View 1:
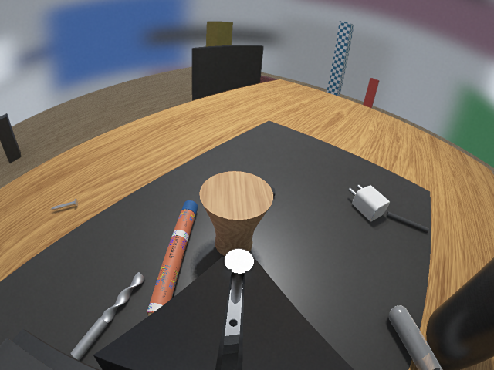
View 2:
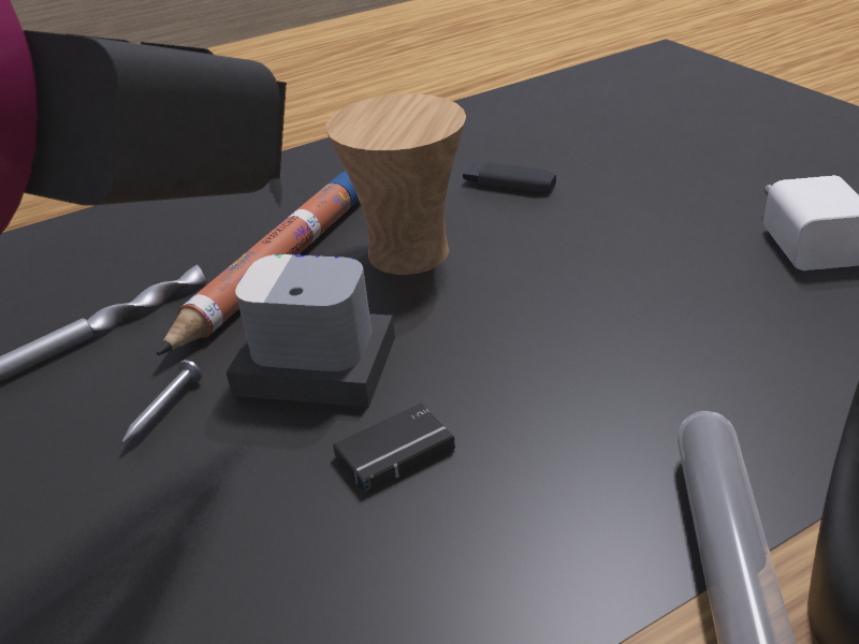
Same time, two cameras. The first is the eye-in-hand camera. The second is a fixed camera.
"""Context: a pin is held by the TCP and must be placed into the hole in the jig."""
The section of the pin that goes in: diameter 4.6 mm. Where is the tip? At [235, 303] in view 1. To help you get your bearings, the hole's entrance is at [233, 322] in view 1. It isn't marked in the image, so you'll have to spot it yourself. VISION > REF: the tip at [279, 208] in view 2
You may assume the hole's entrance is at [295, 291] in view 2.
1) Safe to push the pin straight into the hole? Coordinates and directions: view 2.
Yes. It's lined up and straight, so push it straight in.
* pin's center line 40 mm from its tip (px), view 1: [239, 261]
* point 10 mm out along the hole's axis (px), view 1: [233, 317]
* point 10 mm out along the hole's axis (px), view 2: [291, 267]
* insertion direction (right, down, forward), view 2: [0.07, 0.81, 0.59]
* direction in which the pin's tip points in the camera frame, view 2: [0.07, 0.80, 0.59]
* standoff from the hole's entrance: 33 mm
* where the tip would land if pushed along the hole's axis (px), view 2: [295, 291]
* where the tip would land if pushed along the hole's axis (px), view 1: [233, 322]
